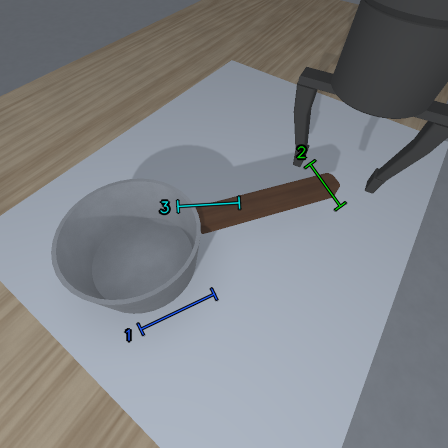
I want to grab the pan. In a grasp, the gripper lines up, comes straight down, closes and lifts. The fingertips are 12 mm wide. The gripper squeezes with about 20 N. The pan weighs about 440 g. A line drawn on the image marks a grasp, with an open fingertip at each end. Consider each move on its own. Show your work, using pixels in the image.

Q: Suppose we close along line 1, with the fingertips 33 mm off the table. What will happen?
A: Open fingertips: [140, 329] and [214, 294]
Way in: clear.
Between the pads: nothing. They close 6 mm to the side of it.
Answer: The fingers miss it, and close on air.

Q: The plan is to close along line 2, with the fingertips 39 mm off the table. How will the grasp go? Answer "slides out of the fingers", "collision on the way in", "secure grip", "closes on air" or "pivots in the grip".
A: Open fingertips: [310, 164] and [340, 206]
Way in: clear.
The fingers overlap it by 12 mm from their tips.
Width at the pads: 21 mm
Once gripped, the pads press on it head-on.
Weight: about 440 g
Center of mass: [151, 246], 187 mm horizontally from the middle of where it's gripped
That's more twist than the pads can resist.
Answer: pivots in the grip
